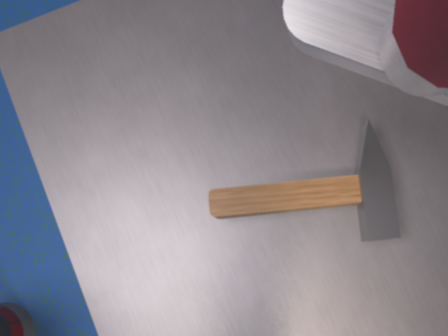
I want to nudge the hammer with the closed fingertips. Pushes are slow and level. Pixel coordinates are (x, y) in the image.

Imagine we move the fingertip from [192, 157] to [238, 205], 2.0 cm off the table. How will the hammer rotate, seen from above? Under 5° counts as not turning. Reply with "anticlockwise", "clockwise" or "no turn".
anticlockwise
